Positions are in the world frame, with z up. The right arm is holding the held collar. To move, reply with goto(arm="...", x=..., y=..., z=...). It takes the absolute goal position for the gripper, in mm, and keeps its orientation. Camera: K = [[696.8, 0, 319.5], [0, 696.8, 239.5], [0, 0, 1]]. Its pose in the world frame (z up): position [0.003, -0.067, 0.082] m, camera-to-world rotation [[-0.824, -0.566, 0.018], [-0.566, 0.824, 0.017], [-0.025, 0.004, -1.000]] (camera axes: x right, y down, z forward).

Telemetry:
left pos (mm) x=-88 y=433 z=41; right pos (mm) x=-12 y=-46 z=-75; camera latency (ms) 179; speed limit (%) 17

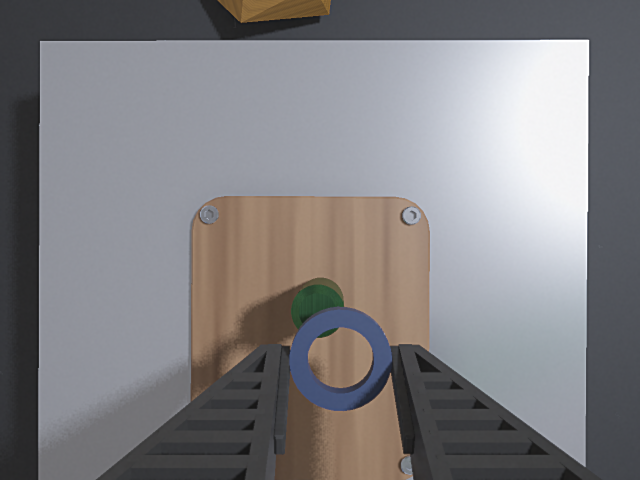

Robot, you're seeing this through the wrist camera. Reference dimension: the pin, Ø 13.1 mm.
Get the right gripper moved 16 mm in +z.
goto(arm="right", x=-12, y=-46, z=-59)
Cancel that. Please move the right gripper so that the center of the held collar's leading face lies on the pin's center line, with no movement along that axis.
goto(arm="right", x=-3, y=-50, z=-75)
